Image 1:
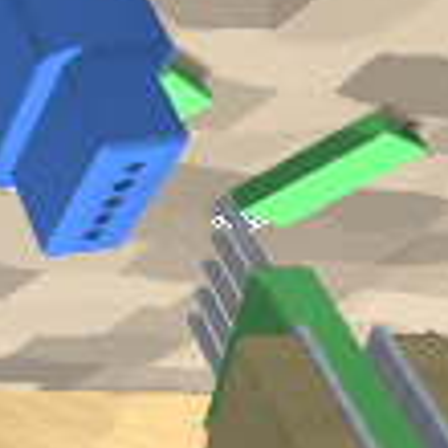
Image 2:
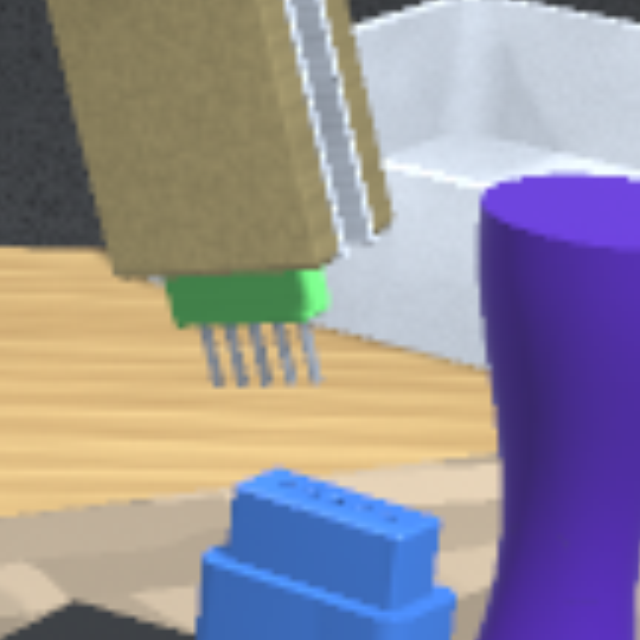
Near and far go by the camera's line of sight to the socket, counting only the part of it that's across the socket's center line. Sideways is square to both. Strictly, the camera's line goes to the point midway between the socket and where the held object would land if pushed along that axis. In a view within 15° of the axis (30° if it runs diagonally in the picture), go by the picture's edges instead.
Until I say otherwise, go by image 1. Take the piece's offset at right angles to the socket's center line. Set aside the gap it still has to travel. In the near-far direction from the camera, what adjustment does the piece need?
Move it farther from the camera.
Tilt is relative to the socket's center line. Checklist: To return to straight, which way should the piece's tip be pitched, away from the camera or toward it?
The tip should be pitched 18° toward the camera.
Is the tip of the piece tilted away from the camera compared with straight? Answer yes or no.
yes
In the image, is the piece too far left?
No
